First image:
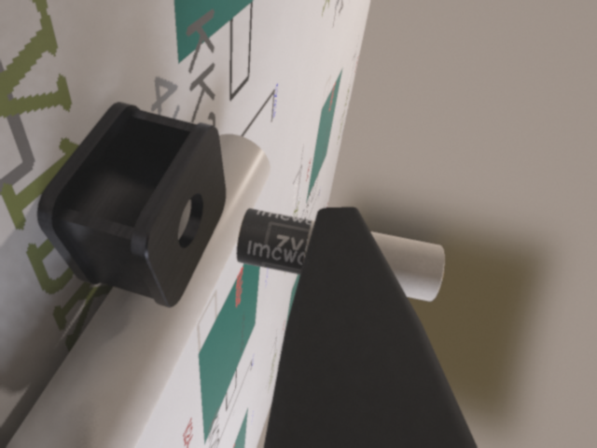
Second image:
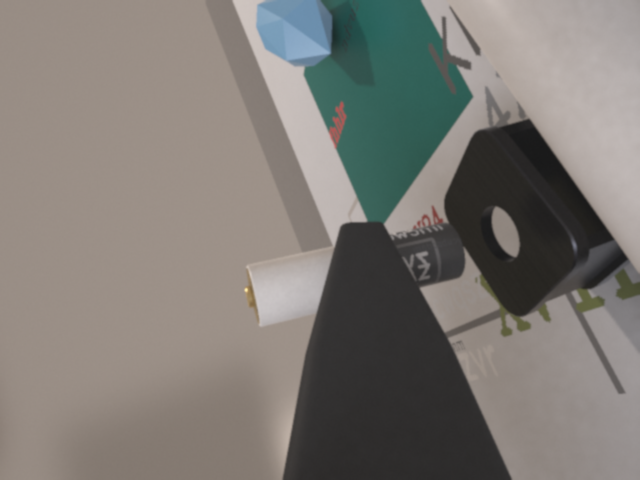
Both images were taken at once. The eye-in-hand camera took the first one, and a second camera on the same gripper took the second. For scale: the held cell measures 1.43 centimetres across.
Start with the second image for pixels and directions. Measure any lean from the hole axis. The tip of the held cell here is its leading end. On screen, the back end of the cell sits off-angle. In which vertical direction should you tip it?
Down
